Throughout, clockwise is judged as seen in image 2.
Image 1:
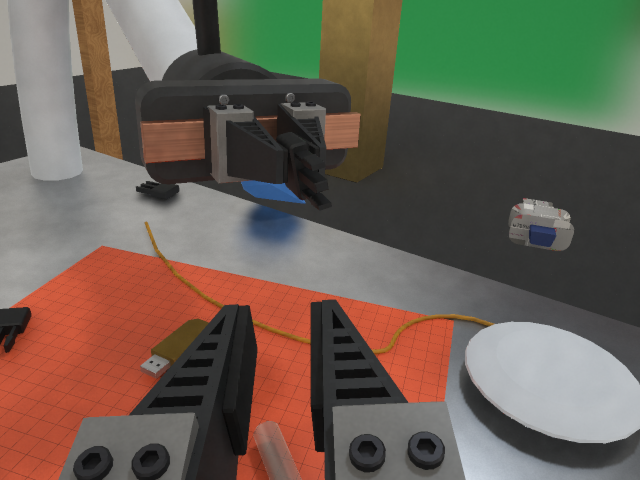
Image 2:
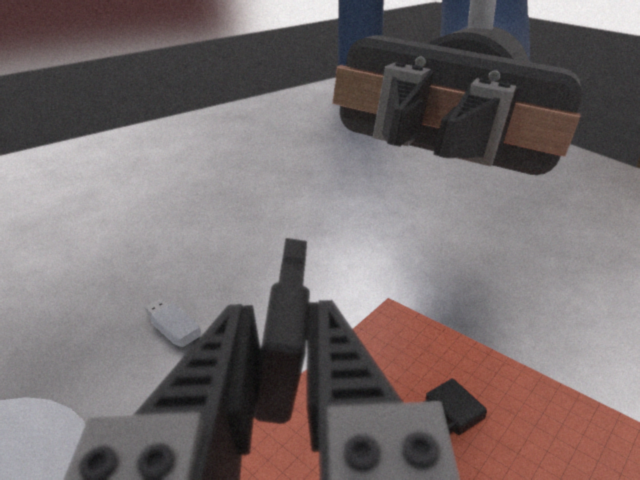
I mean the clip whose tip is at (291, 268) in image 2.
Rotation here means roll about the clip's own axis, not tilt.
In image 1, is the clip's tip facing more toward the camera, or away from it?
toward

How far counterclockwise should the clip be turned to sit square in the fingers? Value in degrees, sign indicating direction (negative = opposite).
13

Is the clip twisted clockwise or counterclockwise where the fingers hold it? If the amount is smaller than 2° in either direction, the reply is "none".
clockwise
